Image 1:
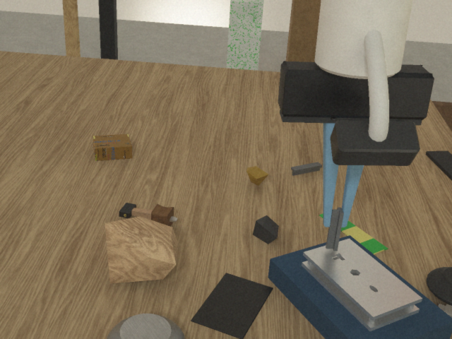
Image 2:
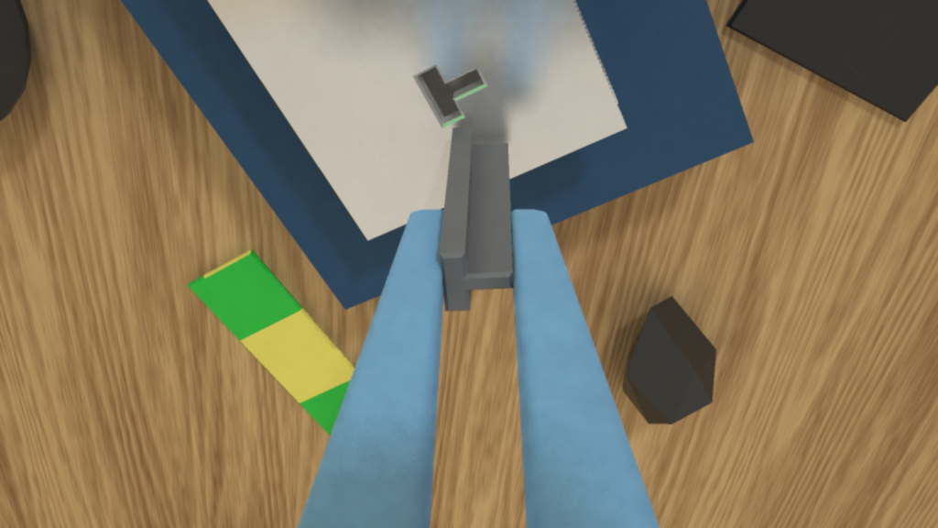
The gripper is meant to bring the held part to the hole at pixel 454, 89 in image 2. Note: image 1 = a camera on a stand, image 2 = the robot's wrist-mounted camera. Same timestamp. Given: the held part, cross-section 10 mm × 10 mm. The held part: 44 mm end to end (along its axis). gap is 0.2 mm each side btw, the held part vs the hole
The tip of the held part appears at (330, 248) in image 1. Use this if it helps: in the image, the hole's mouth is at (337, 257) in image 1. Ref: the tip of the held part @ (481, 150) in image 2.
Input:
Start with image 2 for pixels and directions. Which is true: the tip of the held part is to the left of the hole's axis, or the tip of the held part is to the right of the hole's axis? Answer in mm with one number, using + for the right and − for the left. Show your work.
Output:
Tip at (481, 150), hole at (454, 89)
Gap along the axis ≈ 2.5 mm
Pushed straight in, it lands at (481, 144)
Its miss has a component of 30.5 px to the right
Scale that way ≈ 5.36 px/mm
Offset = 30.5 / 5.36 = 5.7 mm
Answer: 5.7

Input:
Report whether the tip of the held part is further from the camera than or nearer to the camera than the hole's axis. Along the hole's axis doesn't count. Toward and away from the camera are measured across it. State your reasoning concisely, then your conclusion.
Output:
Image 2: tip at (481, 150), hole at (454, 89)
Image 1: tip at (330, 248), hole at (337, 257)
Let g be the gap along the axis, d the offset away from image 2's camera, and s the offset to the right in image 2
s ≈ 5.7 mm
In image 2 it looks 10.4 mm out along the axis: 0.36 g + 0.93 d - 0.05 s = 10.4
In image 1 it looks 7.1 mm out along the axis: 0.82 g + 0.55 d - 0.13 s = 7.1
Solving: g = 2.5 mm, d = 10.5 mm
Answer: Further

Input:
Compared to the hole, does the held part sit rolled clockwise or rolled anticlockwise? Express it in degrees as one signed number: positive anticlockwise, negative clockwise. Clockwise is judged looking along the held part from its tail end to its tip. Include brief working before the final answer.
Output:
Across its tip, its midline runs from (457, 151) to (505, 148)
Matched to the hole, that would run from (460, 159) to (503, 140)
So it's rolled about 23° clockwise
Answer: -23

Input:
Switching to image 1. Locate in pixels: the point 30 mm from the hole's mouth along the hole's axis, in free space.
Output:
(342, 231)

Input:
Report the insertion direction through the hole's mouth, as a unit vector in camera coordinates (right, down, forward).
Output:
[-0.06, 0.88, 0.47]

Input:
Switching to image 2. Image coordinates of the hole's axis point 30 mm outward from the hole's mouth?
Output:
(446, 161)

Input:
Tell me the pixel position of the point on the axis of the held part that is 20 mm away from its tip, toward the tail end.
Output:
(480, 201)

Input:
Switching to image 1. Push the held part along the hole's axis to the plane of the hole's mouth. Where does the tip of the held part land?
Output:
(330, 250)

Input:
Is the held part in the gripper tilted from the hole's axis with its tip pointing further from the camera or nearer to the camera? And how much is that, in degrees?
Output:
0°
